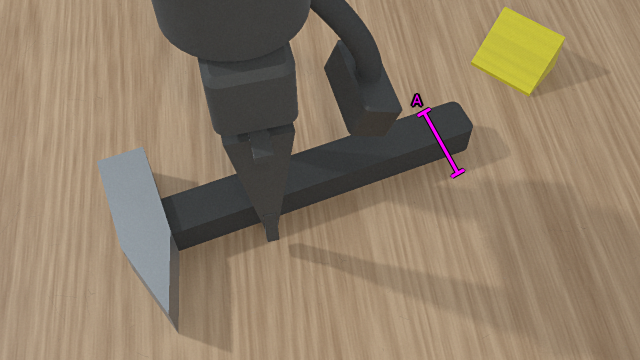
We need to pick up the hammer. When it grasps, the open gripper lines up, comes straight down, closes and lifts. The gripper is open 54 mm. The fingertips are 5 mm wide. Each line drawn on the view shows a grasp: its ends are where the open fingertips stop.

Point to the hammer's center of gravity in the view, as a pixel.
(163, 219)

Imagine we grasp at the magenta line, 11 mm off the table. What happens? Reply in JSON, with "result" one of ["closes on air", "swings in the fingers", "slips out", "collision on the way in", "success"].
{"result": "swings in the fingers"}
